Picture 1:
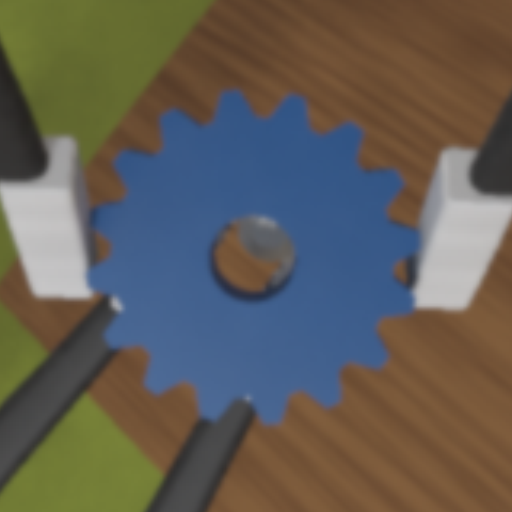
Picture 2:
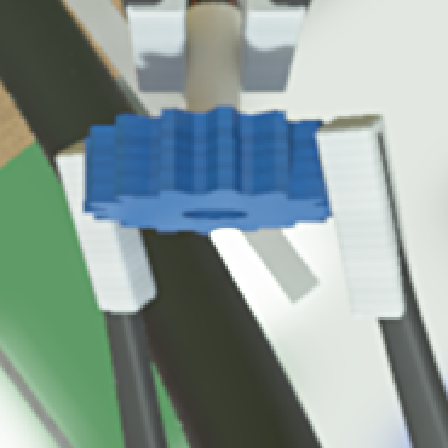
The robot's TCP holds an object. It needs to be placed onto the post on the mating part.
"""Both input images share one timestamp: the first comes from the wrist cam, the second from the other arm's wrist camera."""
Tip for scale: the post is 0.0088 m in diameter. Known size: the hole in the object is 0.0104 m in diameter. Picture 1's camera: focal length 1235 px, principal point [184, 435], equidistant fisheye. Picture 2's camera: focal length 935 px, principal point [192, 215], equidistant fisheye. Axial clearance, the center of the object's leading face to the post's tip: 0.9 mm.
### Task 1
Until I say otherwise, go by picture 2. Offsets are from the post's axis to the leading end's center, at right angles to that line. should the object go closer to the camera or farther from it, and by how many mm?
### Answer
farther from the camera, 3.4 mm
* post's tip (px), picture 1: [270, 229]
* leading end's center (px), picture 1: [255, 251]
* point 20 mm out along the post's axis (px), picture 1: [267, 241]
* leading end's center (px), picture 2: [214, 141]
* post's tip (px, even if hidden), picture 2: [213, 140]
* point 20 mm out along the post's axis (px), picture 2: [214, 264]
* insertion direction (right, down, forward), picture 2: [0.00, -0.99, 0.16]
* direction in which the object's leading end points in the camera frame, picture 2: [0.00, -0.99, 0.16]
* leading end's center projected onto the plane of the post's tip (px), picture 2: [214, 135]
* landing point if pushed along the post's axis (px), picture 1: [255, 250]
